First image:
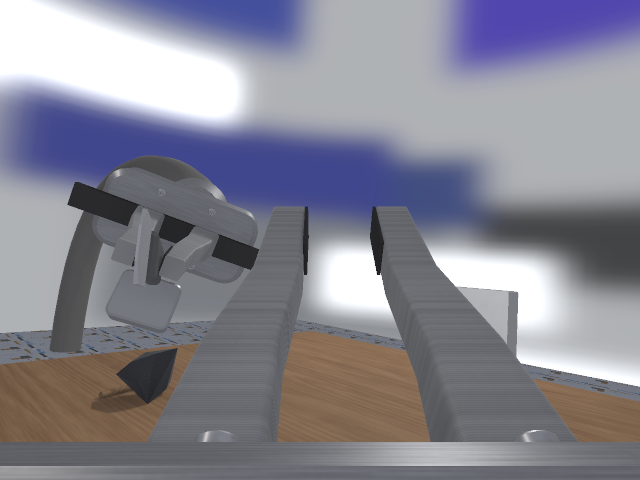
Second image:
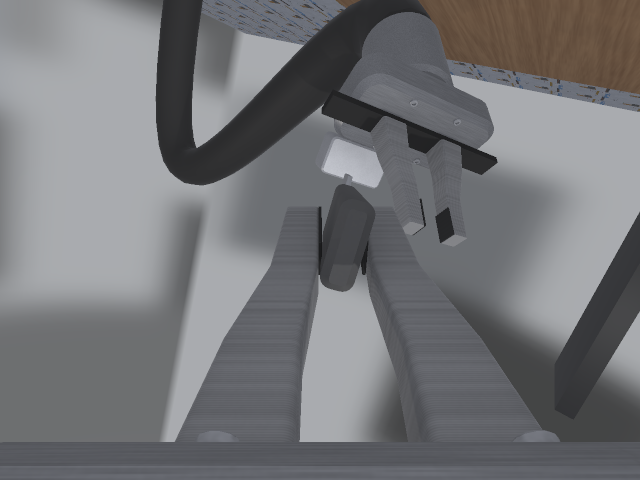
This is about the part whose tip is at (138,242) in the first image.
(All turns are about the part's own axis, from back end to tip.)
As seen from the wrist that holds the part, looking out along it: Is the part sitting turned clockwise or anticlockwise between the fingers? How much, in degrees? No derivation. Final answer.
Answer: clockwise, 16°
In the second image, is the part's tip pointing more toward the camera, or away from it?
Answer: away
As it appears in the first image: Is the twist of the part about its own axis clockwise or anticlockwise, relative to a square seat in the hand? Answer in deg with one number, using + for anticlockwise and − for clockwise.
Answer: +16
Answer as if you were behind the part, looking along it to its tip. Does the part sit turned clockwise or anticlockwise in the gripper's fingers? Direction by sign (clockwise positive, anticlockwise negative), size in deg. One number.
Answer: +16
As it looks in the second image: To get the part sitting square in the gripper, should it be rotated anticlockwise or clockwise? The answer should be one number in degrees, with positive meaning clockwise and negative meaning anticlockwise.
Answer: -16
